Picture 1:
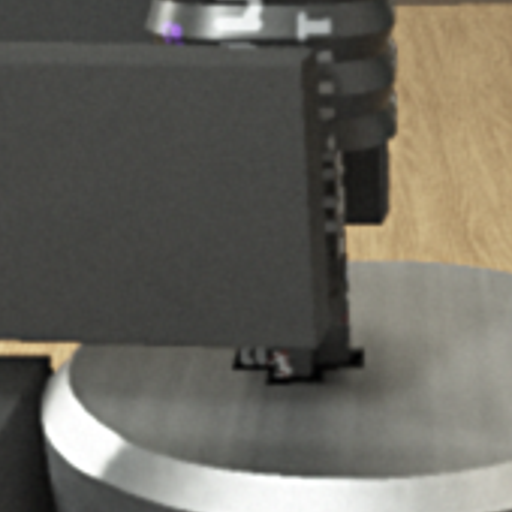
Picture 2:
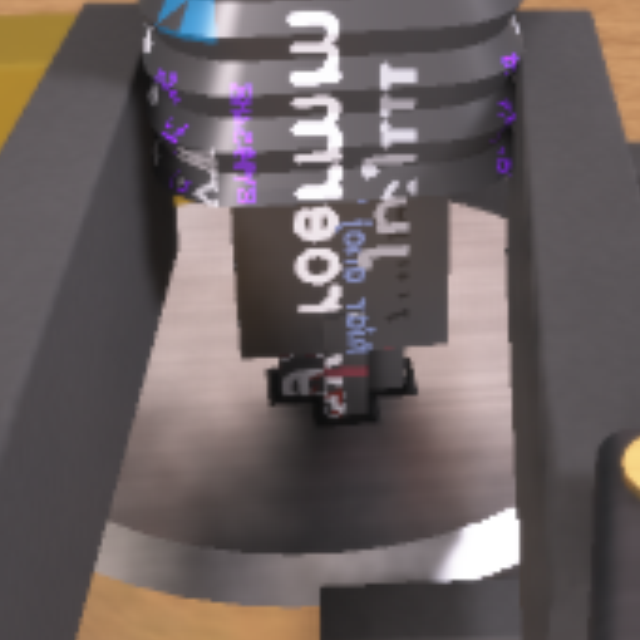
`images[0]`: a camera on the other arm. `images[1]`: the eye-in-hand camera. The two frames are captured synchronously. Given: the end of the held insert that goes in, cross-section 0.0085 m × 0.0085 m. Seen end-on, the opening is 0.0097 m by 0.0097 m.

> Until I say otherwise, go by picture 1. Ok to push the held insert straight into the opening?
Yes. It's lined up and straight, so slide it straight in.

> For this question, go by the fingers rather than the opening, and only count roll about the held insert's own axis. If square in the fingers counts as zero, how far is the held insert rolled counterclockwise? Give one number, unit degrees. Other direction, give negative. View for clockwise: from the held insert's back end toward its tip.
8
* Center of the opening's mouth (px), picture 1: (299, 359)
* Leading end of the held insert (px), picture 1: (296, 357)
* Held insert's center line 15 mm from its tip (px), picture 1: (286, 169)
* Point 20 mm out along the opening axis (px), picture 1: (285, 103)
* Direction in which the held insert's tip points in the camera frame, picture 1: [0.00, 0.88, 0.47]
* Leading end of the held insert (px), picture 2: (341, 381)
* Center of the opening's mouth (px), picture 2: (341, 381)
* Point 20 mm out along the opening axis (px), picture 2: (335, 125)
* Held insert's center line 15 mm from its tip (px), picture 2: (336, 192)
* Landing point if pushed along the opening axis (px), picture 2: (341, 383)
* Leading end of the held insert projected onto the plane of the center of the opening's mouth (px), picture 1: (296, 359)
